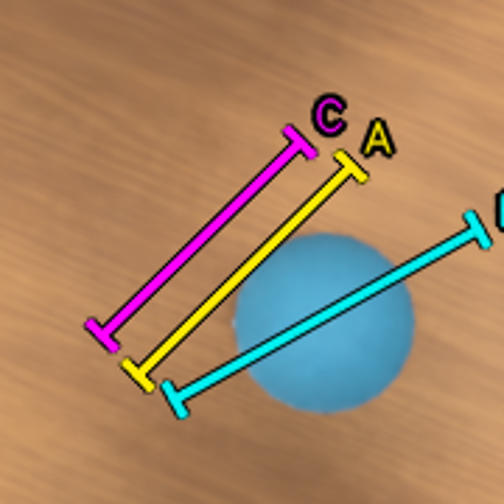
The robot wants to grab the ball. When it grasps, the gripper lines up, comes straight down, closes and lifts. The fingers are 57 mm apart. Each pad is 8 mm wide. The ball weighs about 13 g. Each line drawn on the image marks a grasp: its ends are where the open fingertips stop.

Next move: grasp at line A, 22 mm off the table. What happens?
A finger catches its edge, and pushes it aside.
